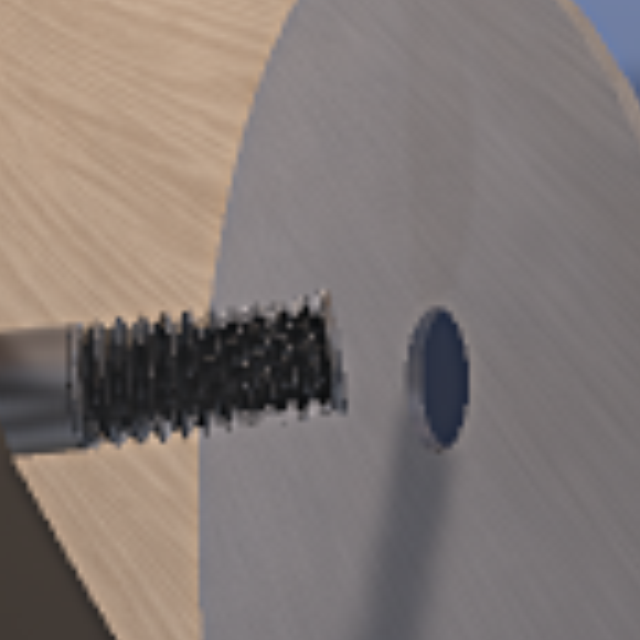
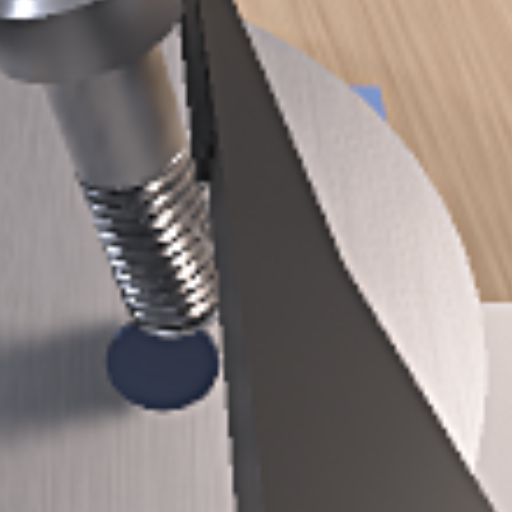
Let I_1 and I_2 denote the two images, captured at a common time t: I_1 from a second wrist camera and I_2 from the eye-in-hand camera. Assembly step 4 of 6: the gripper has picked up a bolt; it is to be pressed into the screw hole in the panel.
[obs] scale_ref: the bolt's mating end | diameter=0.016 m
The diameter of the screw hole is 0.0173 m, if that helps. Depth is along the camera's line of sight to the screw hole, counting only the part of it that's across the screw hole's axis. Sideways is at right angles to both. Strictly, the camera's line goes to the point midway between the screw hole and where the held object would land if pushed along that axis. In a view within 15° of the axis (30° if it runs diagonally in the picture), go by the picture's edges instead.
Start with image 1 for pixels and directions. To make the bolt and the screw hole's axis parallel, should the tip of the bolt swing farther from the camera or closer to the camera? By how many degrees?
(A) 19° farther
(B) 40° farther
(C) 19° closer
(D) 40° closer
A
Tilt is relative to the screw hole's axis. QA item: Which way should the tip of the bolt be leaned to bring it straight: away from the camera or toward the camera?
The tip should be leaned 19° away from the camera.
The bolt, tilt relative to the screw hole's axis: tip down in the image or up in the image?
Up
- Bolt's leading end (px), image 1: [339, 351]
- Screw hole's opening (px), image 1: [436, 380]
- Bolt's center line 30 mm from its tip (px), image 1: [71, 387]
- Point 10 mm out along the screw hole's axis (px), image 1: [352, 387]
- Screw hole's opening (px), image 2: [163, 360]
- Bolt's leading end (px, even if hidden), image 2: [181, 299]
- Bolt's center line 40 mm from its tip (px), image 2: [106, 79]
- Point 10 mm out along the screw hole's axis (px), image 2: [165, 326]
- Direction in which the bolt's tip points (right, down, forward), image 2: [0.28, 0.81, 0.52]
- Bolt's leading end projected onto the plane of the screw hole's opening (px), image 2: [178, 336]
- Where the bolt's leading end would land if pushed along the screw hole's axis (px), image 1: [427, 343]
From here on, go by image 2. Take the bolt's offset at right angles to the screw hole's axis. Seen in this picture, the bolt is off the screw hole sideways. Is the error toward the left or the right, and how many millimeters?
Toward the right, 2.0 mm
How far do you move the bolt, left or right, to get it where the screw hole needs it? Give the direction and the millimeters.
2.0 mm left
